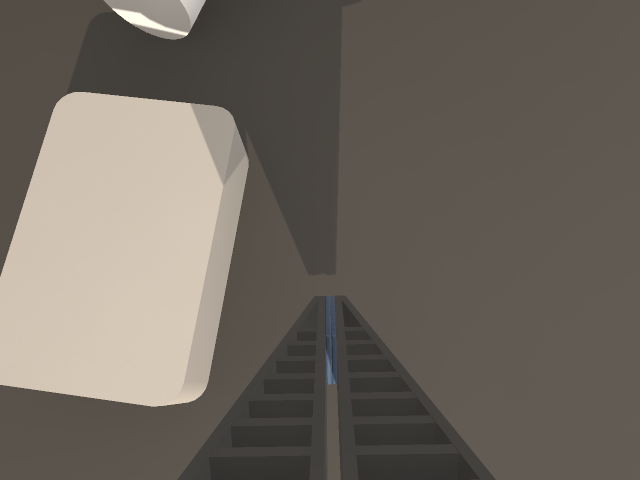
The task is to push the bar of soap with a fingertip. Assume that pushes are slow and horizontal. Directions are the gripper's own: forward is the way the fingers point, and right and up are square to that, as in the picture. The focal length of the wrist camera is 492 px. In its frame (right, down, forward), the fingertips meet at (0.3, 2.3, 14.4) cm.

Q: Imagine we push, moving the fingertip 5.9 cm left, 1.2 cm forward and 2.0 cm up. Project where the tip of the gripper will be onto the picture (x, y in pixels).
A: (136, 244)

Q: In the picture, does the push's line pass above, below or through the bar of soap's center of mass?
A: Through it

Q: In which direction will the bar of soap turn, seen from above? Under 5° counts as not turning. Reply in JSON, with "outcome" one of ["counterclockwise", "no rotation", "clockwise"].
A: {"outcome": "no rotation"}

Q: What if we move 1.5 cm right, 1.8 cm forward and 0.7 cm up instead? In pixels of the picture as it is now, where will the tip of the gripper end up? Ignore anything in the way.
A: (377, 273)

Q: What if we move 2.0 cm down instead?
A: (331, 378)

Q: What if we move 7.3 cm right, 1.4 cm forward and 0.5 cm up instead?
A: (562, 279)

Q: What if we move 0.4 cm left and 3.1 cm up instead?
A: (312, 213)
